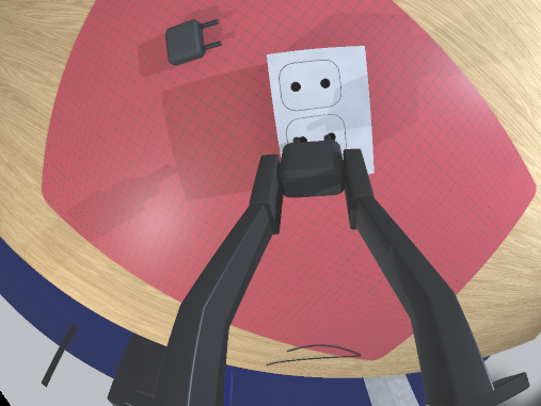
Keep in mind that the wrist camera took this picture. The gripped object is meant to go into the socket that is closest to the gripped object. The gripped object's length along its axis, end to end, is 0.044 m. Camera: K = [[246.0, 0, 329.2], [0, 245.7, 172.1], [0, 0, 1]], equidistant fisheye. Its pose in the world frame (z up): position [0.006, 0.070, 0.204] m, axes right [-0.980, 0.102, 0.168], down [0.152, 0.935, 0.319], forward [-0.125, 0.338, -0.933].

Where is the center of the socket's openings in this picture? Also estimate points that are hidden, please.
[316, 139]
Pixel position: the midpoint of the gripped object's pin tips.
[311, 138]
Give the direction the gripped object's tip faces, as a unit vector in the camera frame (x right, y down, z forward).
[-0.06, -0.63, 0.77]
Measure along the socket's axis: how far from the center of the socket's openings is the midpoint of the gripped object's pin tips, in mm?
Hard to tell from nearly end-on: probably 0 to 16 mm. A look from the side would help.
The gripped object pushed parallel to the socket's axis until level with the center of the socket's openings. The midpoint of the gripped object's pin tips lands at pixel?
[310, 135]
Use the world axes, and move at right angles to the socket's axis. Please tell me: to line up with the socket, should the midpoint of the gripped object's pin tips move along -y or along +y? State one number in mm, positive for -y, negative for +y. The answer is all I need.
-3.0
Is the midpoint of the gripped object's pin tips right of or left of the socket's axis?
Left
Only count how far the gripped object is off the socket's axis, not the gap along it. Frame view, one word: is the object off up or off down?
up
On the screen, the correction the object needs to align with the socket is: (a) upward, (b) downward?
(b) downward
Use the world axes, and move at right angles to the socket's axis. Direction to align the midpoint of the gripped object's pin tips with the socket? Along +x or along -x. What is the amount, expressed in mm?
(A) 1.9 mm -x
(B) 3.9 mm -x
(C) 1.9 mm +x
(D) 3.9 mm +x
B
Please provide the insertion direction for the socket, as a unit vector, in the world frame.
[0.00, 0.00, -1.00]
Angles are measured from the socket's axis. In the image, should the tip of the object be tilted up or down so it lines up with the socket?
down
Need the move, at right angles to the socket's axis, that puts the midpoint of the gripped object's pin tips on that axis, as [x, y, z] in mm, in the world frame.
[-3.9, 3.0, 0.0]
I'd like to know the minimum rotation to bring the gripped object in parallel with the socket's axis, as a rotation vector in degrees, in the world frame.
[20, -8, 0]
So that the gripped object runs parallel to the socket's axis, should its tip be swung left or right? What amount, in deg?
6° left
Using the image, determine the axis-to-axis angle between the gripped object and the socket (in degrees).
21
